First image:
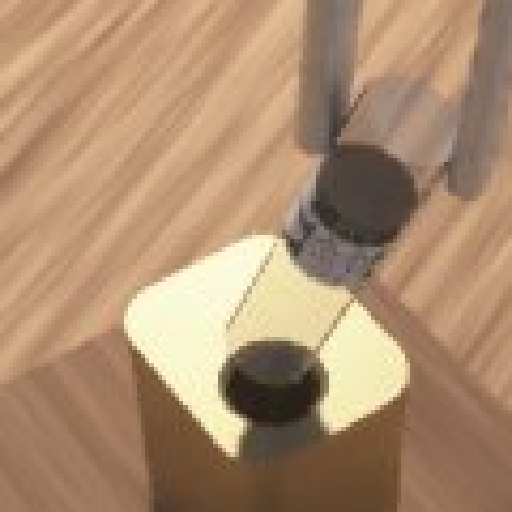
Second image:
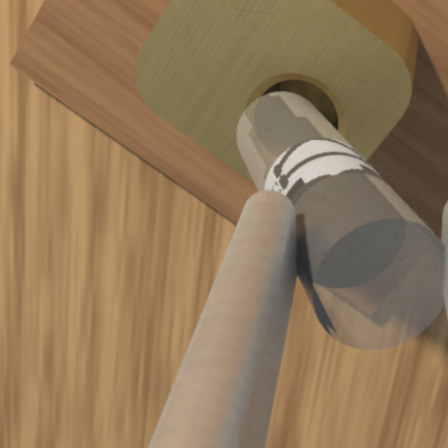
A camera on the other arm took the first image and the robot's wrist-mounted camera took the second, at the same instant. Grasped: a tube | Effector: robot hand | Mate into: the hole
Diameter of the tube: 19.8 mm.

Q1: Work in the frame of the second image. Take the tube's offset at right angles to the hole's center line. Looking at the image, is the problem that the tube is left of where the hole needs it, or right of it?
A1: It's left of it.

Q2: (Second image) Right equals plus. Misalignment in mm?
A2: -1.5 mm

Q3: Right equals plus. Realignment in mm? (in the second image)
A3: 1.5 mm

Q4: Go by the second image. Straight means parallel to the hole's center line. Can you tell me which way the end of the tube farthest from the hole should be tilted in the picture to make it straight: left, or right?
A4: Left

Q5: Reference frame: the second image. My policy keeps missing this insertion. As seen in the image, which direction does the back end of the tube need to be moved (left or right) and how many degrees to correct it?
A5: Left, 21.6 degrees

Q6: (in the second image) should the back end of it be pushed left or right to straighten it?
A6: left

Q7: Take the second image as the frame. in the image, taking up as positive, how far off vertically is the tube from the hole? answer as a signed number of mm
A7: +0.6 mm

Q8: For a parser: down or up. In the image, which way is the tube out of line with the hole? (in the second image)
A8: up

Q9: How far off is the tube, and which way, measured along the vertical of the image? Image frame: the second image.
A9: 0.6 mm toward the top
